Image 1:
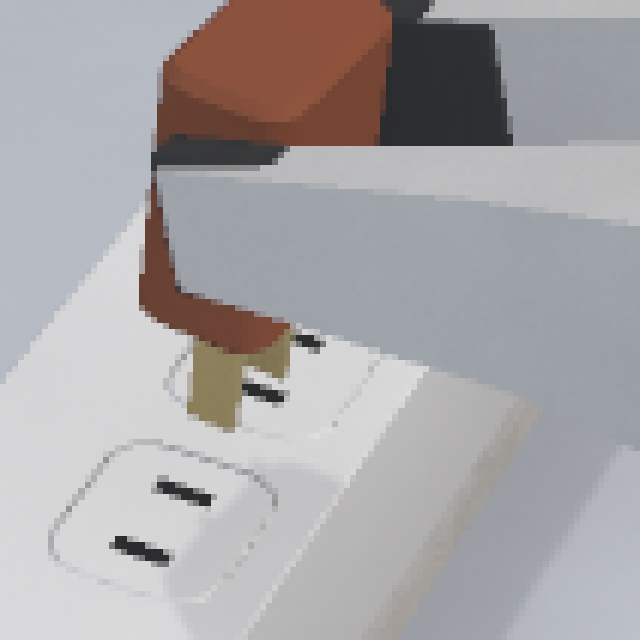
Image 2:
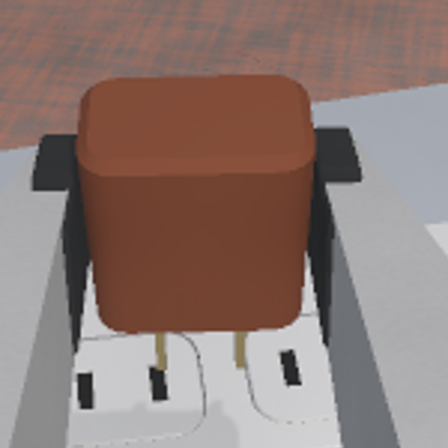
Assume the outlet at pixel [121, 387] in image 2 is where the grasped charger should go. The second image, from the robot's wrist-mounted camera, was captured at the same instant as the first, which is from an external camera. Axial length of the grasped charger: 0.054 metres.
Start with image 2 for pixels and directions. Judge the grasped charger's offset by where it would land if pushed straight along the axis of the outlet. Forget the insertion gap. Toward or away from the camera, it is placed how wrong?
Too much toward the camera

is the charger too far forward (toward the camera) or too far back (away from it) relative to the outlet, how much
too far forward, 2 mm

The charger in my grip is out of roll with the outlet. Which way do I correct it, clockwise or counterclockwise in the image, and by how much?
Counterclockwise, by 6°.

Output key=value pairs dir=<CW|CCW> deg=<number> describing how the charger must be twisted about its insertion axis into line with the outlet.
dir=CCW deg=6

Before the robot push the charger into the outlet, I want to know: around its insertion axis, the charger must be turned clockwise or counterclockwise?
Counterclockwise

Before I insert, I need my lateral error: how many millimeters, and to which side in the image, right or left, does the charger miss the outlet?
14 mm, right

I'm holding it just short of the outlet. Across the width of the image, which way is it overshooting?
To the right.
